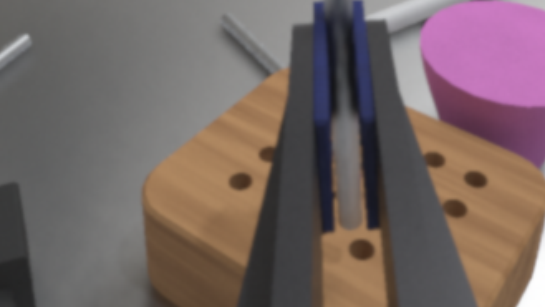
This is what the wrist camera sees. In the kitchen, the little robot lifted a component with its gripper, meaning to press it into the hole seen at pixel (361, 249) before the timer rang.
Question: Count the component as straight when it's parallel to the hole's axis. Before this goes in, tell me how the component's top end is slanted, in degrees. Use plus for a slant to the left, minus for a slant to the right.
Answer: +5°
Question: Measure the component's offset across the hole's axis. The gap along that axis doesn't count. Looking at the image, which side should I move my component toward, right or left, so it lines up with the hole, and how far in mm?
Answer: Right, 2.5 mm
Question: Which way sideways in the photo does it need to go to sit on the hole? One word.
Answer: right
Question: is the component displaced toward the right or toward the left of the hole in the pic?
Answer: toward the left
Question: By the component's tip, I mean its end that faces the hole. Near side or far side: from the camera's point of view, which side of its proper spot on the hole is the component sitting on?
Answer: Near side
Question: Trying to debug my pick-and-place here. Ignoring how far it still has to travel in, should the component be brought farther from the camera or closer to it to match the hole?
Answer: Farther
